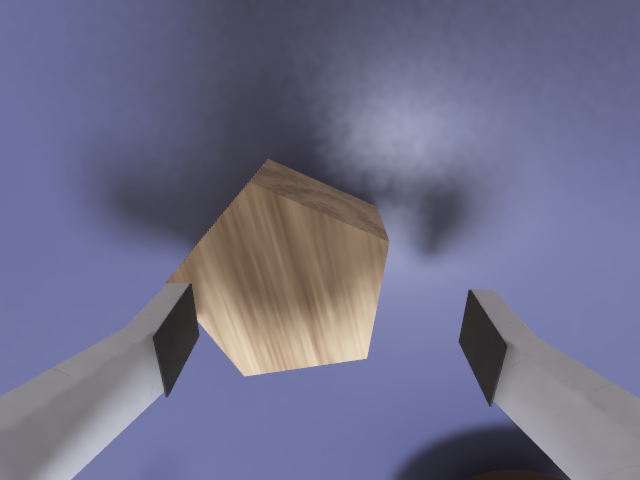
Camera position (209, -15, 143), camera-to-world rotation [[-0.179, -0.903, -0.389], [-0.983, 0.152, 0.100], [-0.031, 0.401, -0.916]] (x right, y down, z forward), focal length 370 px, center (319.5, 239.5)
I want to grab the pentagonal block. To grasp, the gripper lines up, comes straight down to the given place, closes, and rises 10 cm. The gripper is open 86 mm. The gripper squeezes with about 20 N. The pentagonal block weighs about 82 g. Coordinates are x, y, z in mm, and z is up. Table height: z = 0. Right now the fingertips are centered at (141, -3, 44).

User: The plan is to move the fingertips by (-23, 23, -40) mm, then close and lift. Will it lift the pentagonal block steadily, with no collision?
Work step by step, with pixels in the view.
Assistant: Open fingertips: (193, 307) and (383, 311)
Their height above the table: 3 mm
Way in: clear.
The fingers overlap it by 32 mm from their tips.
Width at the pads: 57 mm
Once gripped, the pads press on it about 20° from head-on.
Weight: about 82 g
Center of mass: (288, 270), 28 mm horizontally from the middle of where it's gripped
The pads can hold that.
Answer: Yes.
